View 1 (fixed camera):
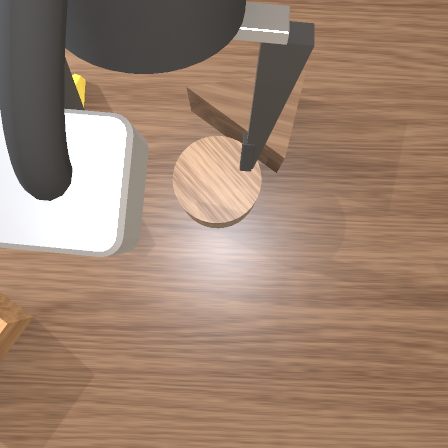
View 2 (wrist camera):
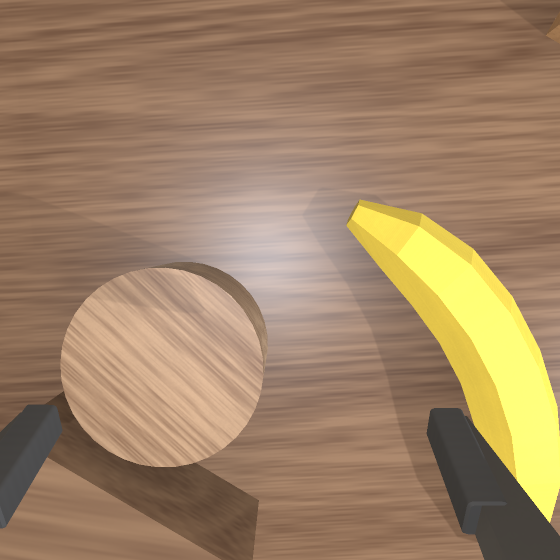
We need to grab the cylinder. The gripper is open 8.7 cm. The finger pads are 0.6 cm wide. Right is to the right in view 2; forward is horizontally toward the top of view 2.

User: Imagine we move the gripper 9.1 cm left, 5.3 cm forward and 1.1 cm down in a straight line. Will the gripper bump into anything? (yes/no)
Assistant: no
